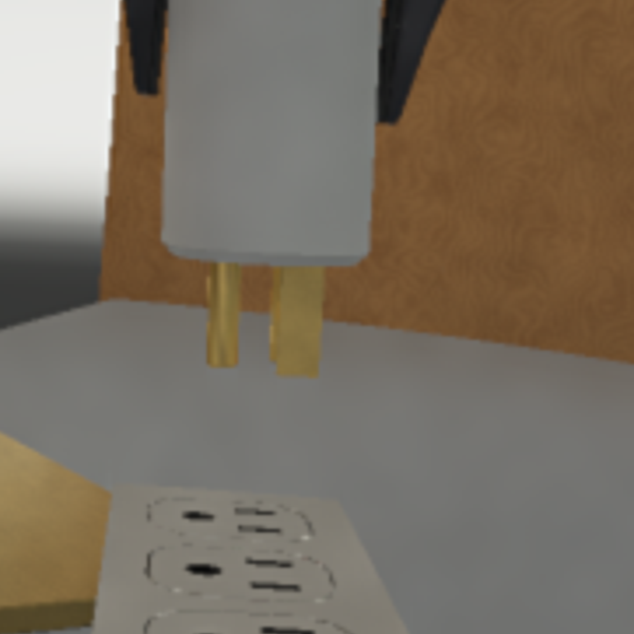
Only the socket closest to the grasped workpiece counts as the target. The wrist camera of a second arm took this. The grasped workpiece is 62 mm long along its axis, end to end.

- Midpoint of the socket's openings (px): (240, 572)
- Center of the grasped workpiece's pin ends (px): (259, 367)
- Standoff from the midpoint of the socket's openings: 33 mm
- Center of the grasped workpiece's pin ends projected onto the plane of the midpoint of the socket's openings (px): (240, 572)
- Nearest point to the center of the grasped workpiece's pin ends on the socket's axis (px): (259, 367)
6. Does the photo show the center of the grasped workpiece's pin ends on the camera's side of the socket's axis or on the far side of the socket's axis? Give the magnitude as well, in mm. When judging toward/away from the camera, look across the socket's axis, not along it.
0 mm
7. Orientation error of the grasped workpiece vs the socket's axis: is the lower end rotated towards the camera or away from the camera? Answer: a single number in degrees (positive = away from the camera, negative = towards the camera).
1.7
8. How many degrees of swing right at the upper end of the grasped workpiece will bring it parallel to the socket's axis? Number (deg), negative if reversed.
2.3
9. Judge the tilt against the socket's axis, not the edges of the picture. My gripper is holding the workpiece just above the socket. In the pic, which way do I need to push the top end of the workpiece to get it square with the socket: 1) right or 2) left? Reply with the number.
1
